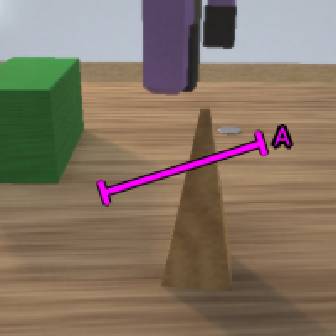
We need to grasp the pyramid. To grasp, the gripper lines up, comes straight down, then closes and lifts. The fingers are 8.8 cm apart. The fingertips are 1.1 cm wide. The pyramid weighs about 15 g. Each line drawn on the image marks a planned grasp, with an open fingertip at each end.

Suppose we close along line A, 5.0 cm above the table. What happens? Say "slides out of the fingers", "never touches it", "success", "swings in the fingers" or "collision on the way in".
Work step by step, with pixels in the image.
Open fingertips: (103, 192) and (261, 143)
Way in: clear.
The fingers overlap it by 2.3 cm from their tips.
Width at the pads: 1.6 cm
Once gripped, the pads press on it about 15° from head-on.
Weight: about 15 g
Center of mass: (199, 229), 0.1 cm horizontally from the middle of where it's gripped
The pads can hold that.
Answer: success
